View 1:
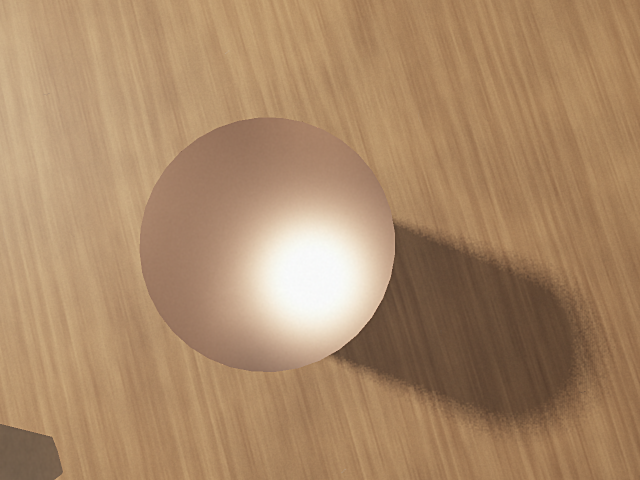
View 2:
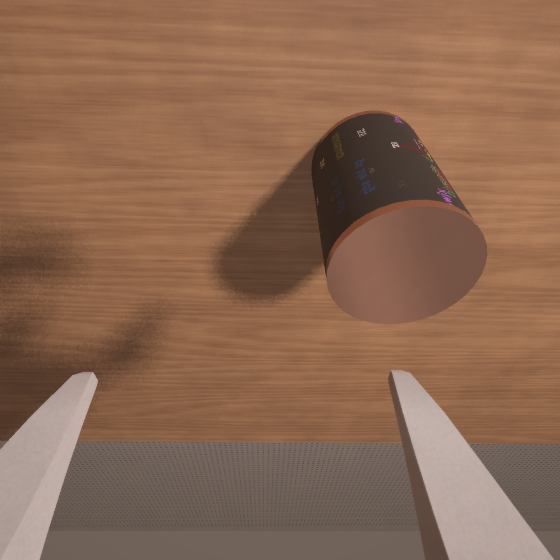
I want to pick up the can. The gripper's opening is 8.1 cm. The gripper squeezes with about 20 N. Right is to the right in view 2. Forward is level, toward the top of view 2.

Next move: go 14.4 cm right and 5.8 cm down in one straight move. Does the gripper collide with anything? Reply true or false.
false
